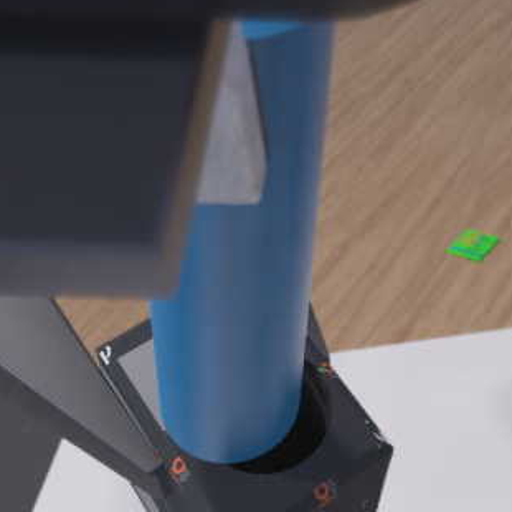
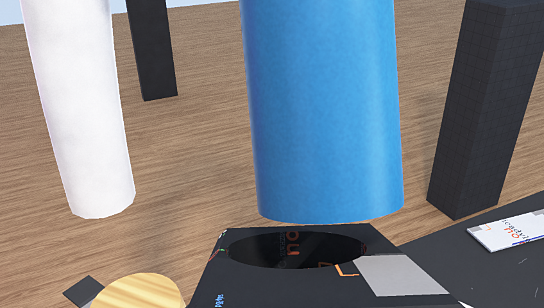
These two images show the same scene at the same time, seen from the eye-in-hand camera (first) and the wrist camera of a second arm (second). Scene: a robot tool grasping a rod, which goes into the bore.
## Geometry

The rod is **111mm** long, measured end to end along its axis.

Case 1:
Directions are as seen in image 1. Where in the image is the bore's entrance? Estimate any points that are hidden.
[265, 408]
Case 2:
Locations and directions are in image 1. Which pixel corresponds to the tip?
[230, 397]
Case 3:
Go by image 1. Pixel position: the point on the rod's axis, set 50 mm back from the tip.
[230, 252]
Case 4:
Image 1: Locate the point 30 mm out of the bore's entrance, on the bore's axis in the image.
[267, 343]
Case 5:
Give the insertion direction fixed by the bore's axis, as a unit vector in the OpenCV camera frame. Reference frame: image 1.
[-0.13, 0.64, 0.76]
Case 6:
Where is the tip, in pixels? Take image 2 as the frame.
[329, 204]
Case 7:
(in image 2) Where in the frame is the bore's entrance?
[295, 247]
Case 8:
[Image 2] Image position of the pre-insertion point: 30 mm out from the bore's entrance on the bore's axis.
[291, 101]
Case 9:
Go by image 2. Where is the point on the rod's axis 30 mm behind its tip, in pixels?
[318, 51]
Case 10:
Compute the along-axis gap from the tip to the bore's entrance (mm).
9 mm
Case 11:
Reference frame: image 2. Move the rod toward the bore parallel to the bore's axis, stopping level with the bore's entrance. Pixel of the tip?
[330, 249]
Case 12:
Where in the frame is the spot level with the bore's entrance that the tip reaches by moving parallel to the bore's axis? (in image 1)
[231, 415]
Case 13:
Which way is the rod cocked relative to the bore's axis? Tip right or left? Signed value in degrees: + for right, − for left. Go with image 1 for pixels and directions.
-1
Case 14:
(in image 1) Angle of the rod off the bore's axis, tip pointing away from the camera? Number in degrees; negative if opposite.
-4
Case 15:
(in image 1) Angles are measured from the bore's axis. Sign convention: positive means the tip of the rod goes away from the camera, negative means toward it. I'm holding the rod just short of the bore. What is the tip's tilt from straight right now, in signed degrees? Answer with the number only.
-4
